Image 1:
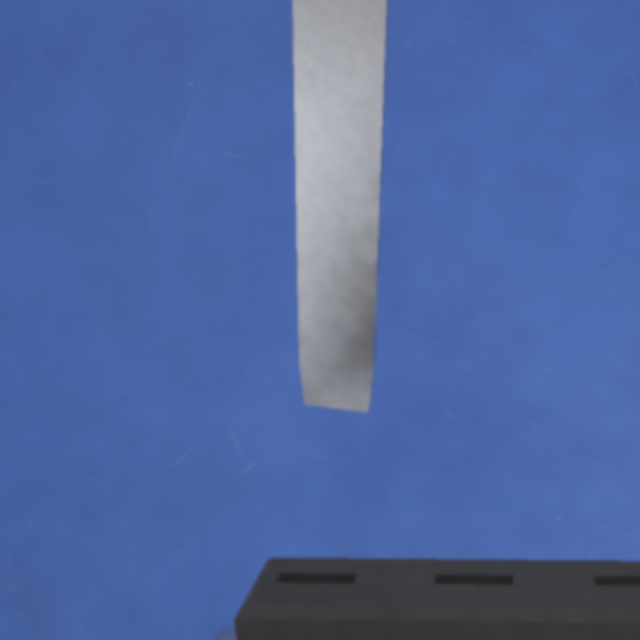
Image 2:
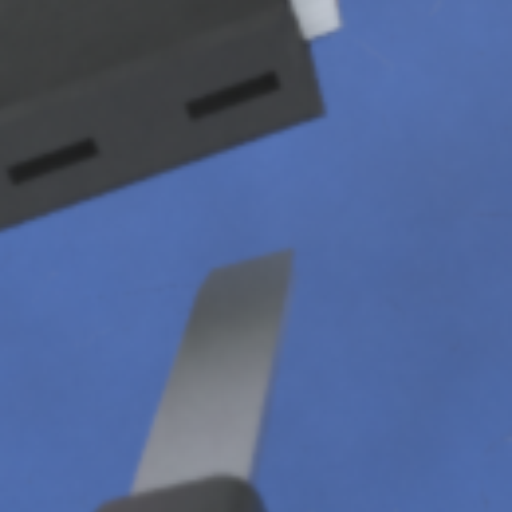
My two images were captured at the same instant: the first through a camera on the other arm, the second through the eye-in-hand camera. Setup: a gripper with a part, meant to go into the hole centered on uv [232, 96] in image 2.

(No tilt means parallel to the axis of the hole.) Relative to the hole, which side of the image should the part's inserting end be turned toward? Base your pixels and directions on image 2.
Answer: Left
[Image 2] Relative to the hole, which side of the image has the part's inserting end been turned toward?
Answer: Right
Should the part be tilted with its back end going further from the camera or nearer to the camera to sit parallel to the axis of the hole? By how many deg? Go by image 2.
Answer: Further, 6°
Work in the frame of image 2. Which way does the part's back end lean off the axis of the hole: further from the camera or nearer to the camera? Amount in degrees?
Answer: Nearer, 6°
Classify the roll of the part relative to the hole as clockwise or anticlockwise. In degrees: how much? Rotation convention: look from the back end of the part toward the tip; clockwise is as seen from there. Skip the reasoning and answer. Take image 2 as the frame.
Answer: Clockwise, 2°
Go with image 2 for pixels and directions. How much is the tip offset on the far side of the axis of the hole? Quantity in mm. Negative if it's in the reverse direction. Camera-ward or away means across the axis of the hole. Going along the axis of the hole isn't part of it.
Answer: 12
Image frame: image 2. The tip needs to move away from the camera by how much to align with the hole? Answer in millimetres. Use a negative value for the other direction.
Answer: -12
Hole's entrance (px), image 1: (316, 578)
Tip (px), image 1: (337, 407)
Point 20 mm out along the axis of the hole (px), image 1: (306, 471)
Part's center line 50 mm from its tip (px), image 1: (340, 96)
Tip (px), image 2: (252, 261)
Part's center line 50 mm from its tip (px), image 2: (206, 437)
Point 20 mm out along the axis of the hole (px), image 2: (239, 152)
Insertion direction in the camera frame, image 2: [0.04, -0.44, 0.90]
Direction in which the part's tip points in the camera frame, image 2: [0.19, -0.35, 0.92]
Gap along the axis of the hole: 27 mm
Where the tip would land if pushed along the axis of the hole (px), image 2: (243, 177)
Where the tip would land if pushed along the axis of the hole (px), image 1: (346, 541)
